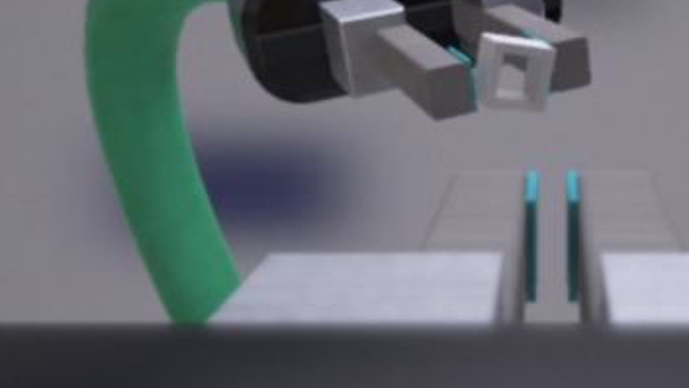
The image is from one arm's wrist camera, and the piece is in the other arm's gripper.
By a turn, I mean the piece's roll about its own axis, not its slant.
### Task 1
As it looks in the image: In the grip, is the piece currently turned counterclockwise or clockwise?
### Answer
clockwise
